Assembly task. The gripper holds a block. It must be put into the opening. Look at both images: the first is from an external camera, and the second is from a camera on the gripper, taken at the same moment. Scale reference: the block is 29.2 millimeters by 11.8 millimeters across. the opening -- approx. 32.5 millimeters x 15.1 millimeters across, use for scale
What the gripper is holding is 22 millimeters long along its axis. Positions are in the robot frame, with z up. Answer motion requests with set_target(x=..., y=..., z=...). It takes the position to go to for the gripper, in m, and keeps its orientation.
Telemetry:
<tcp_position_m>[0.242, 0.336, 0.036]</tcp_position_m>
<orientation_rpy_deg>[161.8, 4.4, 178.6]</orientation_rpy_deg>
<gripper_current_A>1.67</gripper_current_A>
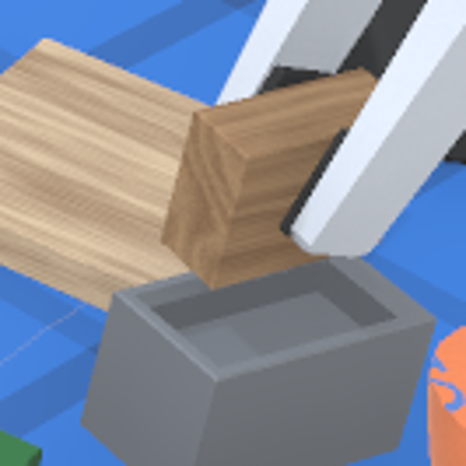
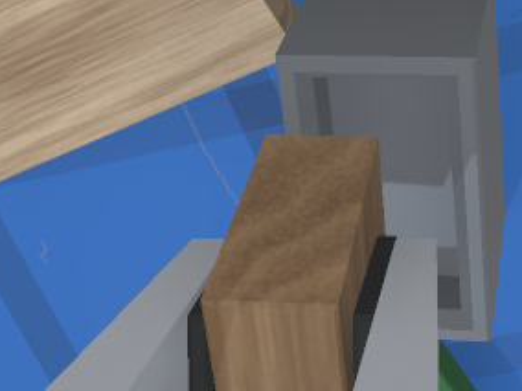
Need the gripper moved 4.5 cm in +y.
set_target(x=0.242, y=0.381, z=0.036)
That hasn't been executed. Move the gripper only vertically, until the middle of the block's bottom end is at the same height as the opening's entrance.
set_target(x=0.242, y=0.336, z=0.029)
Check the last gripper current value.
1.67 A
